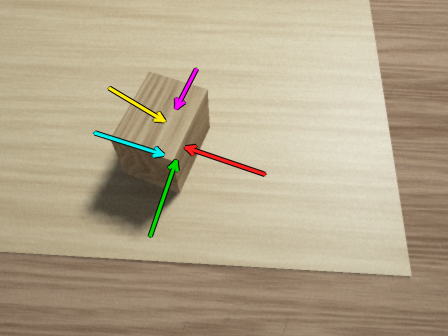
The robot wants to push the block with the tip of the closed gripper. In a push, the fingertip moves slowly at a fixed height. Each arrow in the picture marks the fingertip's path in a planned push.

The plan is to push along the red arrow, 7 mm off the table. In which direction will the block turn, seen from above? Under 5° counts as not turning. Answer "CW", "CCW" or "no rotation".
no rotation
